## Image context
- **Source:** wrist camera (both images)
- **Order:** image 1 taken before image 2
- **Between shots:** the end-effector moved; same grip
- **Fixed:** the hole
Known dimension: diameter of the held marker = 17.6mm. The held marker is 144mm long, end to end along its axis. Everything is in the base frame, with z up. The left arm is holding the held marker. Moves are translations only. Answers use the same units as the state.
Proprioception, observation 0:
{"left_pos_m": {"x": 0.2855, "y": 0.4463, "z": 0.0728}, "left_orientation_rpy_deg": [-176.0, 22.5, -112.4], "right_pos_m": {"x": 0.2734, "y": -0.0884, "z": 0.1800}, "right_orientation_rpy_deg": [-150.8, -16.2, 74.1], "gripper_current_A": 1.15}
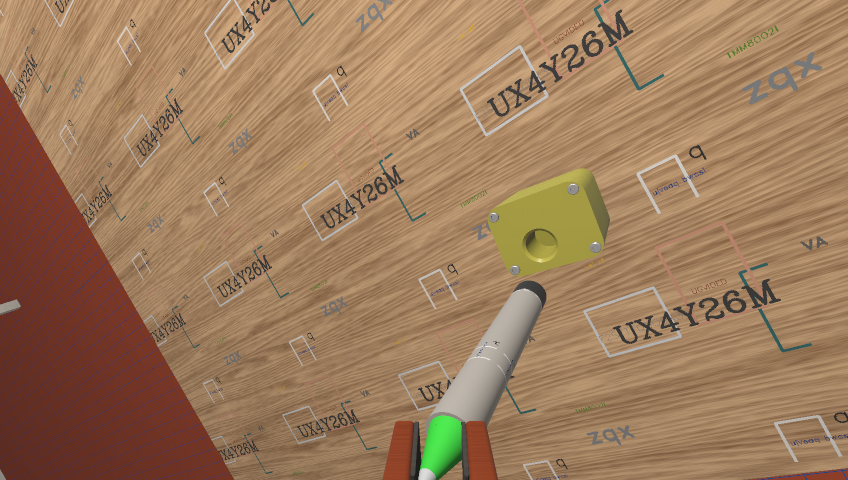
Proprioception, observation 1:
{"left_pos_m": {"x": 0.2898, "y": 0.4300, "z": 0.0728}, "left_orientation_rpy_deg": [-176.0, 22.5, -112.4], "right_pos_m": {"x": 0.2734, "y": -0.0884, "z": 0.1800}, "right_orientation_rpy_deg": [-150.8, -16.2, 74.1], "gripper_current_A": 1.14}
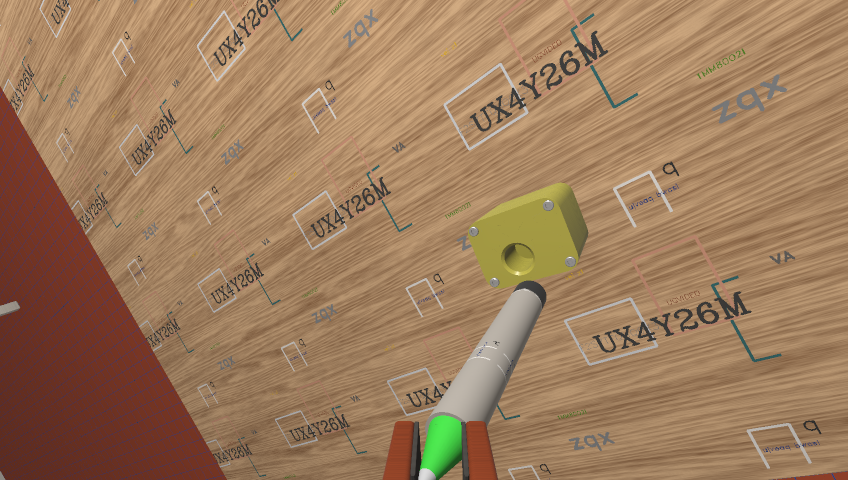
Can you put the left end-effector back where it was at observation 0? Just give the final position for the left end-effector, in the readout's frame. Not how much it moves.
{"x": 0.2855, "y": 0.4463, "z": 0.0728}
